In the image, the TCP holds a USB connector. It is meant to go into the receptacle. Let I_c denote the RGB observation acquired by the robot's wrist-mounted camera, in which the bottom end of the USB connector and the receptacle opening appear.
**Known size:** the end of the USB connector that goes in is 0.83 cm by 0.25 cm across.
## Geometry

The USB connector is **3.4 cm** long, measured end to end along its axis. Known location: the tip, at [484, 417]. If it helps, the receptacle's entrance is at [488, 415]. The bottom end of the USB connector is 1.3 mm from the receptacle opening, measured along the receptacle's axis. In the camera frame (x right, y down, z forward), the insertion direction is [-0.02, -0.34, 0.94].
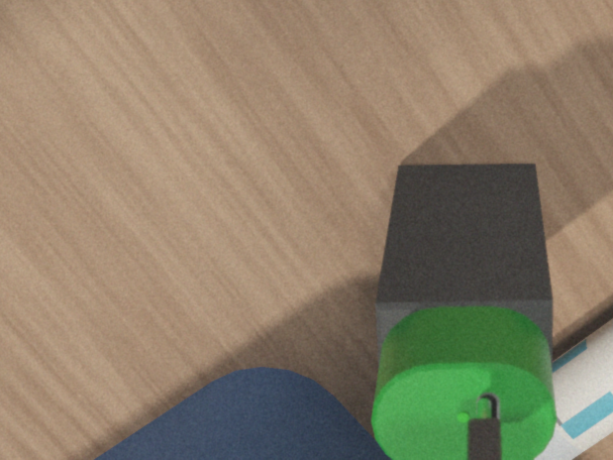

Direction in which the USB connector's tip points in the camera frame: [-0.02, -0.34, 0.94]
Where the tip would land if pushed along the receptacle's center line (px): [483, 412]

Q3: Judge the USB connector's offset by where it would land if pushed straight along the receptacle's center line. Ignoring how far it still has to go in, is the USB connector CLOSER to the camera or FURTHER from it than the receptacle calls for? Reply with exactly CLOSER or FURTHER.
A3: CLOSER

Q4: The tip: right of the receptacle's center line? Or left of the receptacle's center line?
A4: Left
